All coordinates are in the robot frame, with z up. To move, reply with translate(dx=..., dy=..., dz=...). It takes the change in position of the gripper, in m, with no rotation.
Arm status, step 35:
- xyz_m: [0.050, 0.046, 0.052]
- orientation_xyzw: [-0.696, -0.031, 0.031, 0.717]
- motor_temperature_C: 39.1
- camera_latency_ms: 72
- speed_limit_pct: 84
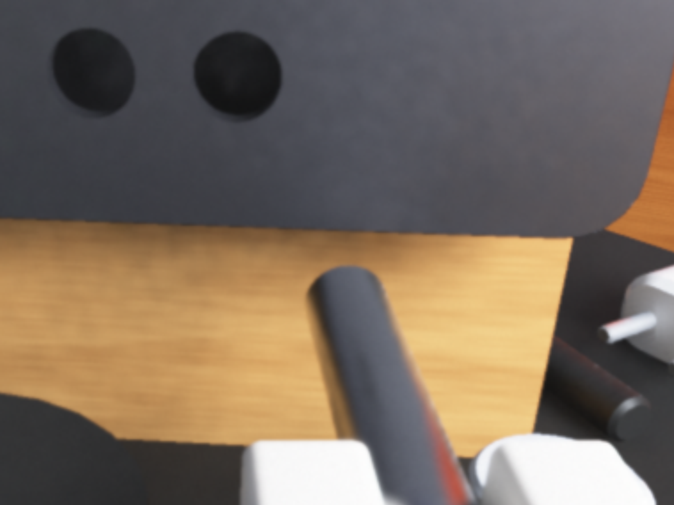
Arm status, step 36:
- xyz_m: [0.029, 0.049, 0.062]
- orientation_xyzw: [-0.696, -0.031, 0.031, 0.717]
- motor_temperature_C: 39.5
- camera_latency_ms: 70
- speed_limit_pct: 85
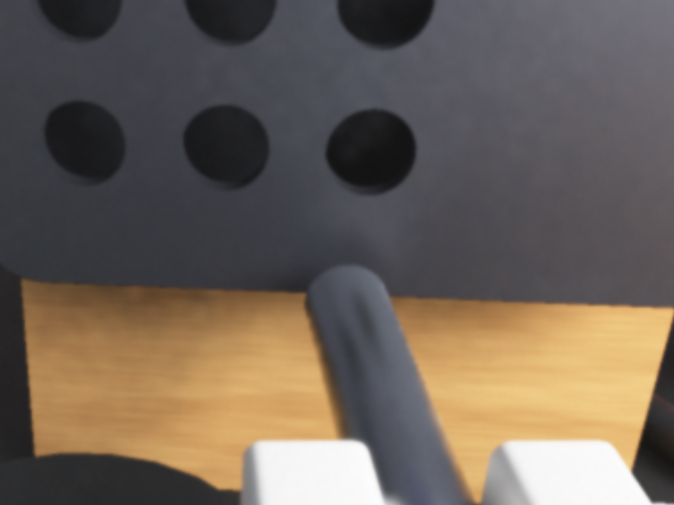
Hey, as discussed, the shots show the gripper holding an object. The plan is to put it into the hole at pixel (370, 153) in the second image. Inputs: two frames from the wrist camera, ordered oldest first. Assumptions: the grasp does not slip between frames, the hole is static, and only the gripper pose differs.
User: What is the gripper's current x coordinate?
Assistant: 0.029 m

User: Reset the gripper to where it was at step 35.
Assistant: translate(dx=0.021, dy=-0.003, dz=-0.010)

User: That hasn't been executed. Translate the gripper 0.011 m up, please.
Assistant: translate(dx=0.000, dy=0.000, dz=0.011)
